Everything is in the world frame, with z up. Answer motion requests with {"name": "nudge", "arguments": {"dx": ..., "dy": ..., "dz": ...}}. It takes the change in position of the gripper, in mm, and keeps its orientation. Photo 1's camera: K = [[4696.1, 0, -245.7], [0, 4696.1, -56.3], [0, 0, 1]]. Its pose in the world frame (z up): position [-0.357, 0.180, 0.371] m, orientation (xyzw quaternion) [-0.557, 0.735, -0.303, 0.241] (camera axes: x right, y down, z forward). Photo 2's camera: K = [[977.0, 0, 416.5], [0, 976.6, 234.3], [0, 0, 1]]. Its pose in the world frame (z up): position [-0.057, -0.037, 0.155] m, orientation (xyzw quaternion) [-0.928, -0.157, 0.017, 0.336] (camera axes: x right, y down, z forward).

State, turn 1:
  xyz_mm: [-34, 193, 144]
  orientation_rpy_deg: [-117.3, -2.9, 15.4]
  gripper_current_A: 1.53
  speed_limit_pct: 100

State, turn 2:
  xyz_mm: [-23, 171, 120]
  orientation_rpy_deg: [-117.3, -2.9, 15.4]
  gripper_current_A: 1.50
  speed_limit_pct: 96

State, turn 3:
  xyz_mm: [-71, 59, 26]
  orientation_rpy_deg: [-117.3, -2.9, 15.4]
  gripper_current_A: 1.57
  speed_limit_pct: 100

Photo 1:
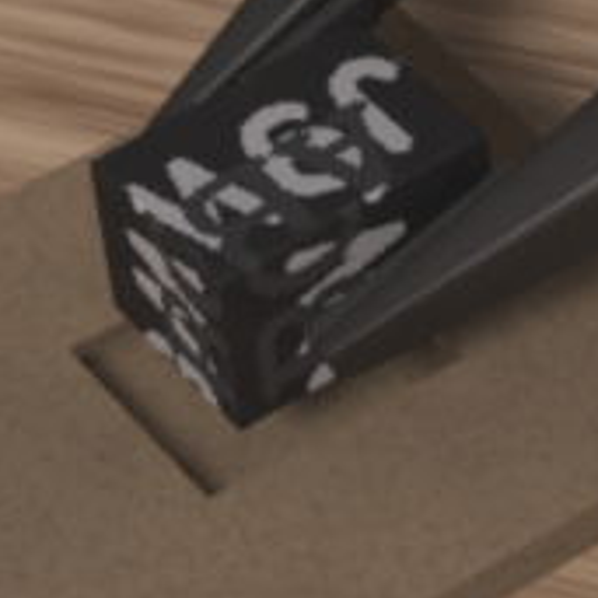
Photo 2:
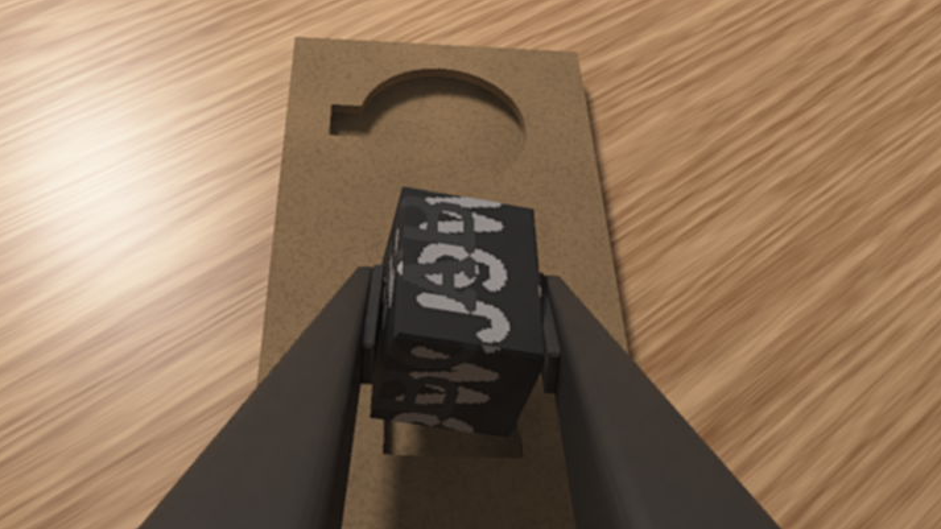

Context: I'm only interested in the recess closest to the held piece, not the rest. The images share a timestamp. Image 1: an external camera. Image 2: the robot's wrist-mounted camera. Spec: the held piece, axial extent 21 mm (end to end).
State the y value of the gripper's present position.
59 mm

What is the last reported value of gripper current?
1.57 A

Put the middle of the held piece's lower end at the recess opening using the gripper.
{"name": "nudge", "arguments": {"dx": 2, "dy": 3, "dz": -10}}
